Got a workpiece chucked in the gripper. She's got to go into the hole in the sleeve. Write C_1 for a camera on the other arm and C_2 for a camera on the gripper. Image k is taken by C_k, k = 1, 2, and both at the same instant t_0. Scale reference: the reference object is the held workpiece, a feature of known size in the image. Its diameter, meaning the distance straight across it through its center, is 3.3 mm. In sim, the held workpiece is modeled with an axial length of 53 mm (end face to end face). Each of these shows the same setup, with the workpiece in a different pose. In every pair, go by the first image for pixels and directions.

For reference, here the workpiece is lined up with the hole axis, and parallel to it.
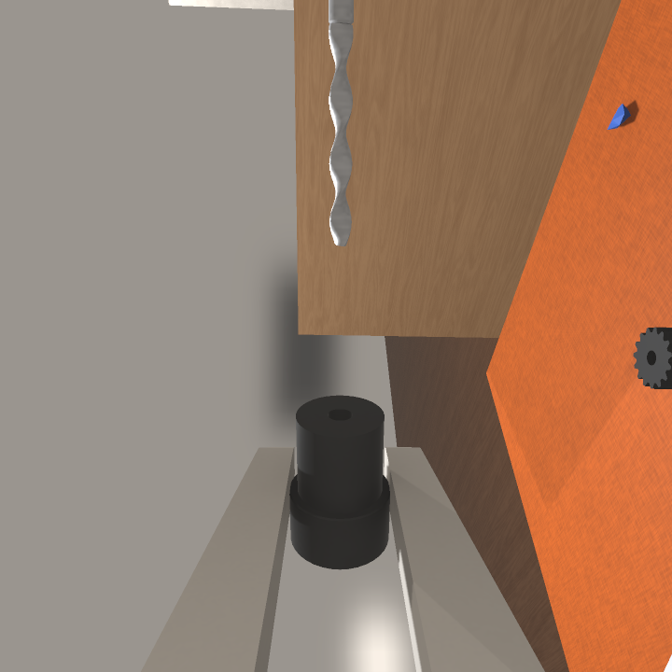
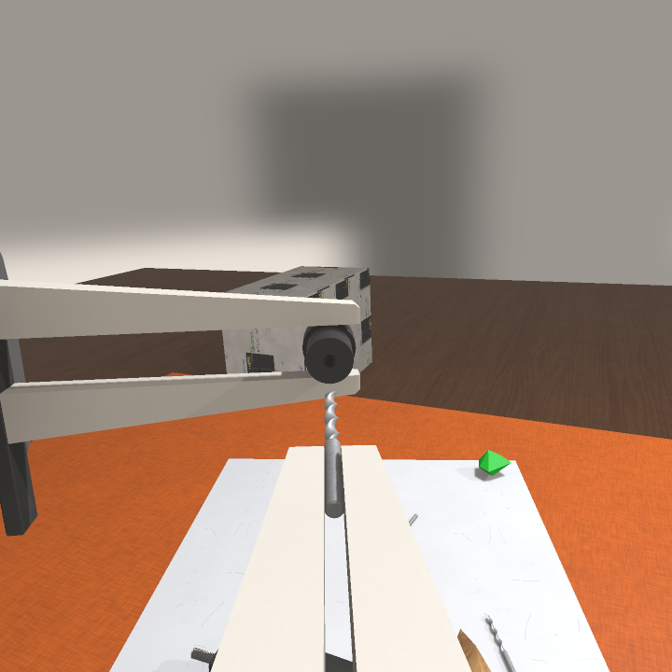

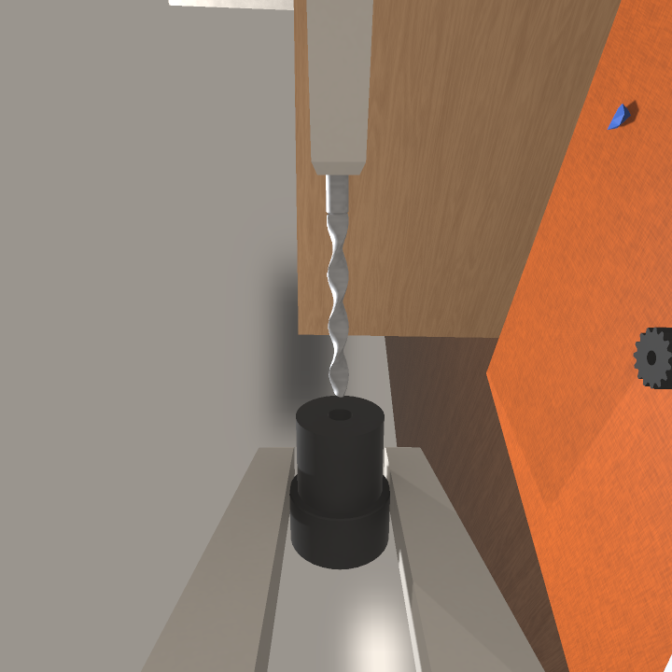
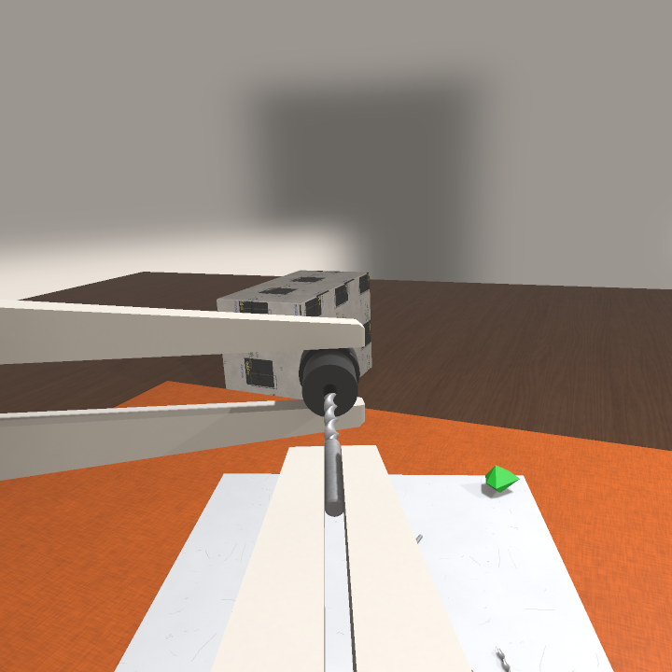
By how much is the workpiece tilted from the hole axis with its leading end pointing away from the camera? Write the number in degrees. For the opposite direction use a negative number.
0
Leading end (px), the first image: (338, 393)
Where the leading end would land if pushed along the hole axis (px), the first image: (338, 414)

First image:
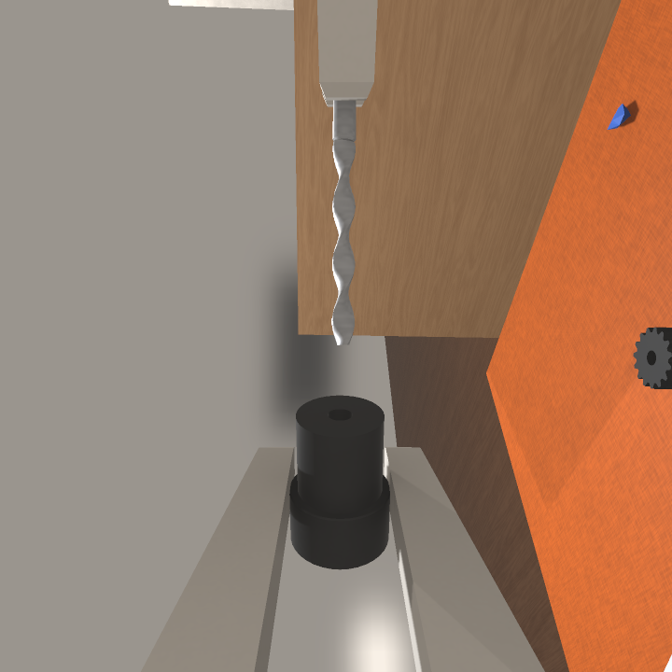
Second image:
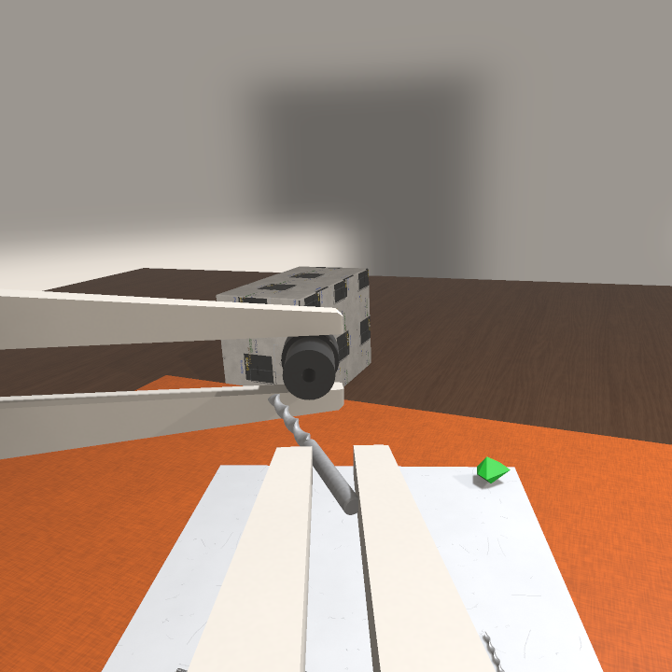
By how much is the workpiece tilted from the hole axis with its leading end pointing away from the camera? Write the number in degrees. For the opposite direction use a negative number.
-19
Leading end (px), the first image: (343, 344)
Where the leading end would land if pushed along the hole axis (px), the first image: (342, 440)

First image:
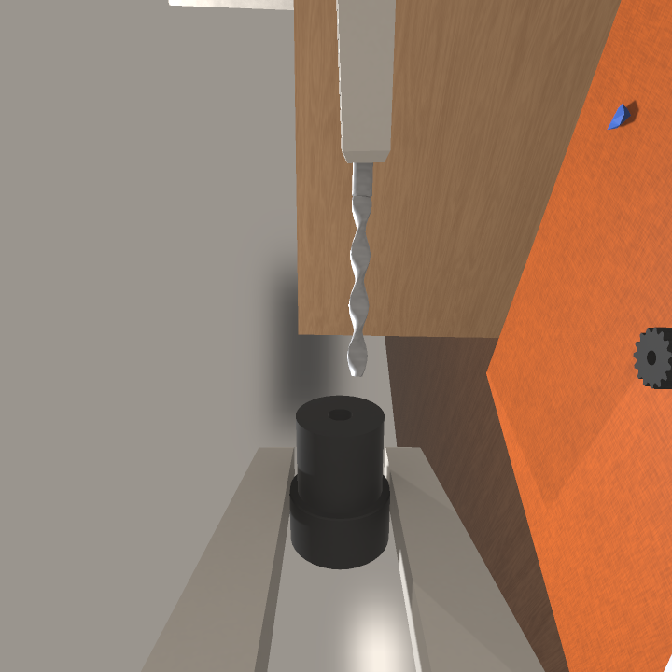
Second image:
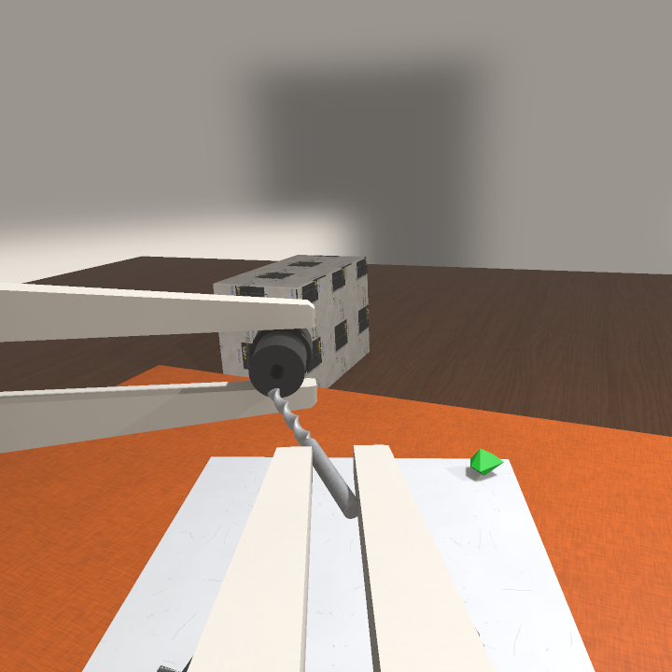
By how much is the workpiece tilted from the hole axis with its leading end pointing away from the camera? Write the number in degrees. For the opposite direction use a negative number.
-19
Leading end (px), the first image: (356, 376)
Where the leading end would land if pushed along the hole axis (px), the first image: (356, 415)

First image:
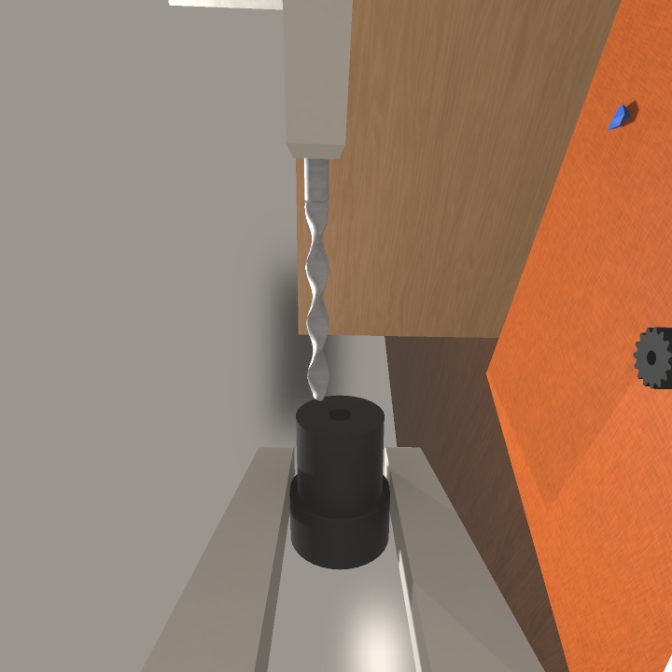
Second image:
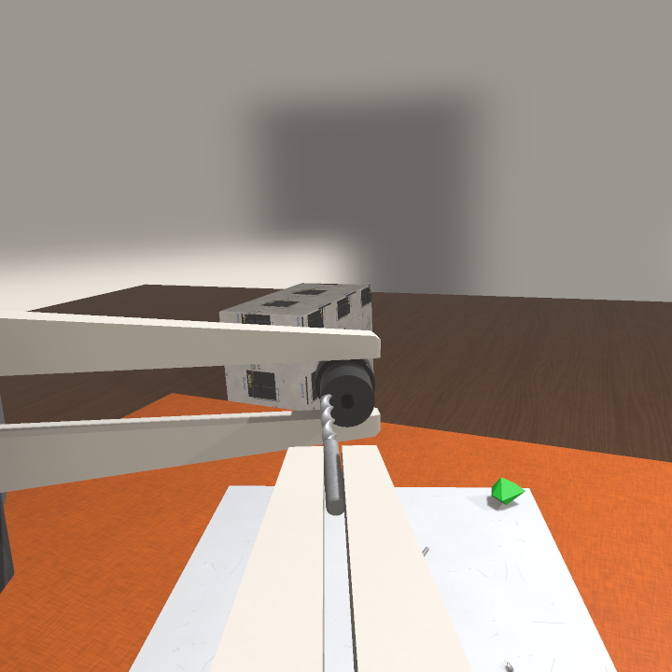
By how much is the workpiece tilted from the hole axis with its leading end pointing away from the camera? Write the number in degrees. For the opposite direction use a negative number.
-2
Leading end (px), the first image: (318, 396)
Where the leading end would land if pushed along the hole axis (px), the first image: (318, 432)
